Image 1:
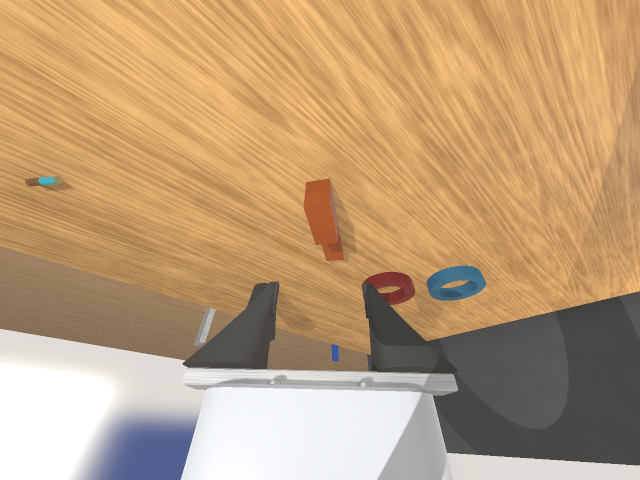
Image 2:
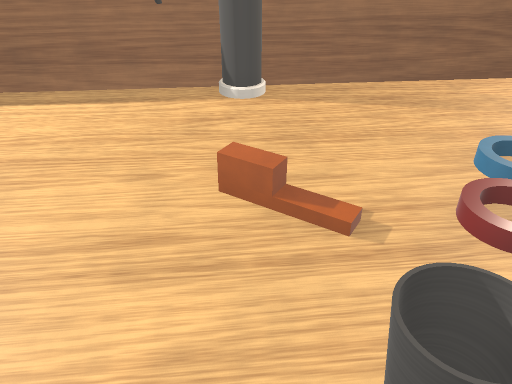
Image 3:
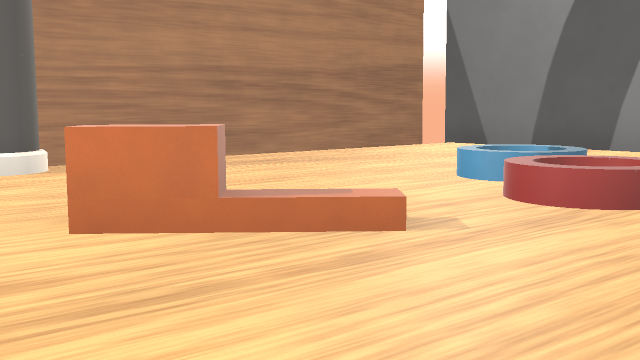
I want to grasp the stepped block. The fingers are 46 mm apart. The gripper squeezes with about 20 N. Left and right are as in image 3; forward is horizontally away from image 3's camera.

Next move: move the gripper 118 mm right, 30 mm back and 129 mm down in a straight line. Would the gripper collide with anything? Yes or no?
No
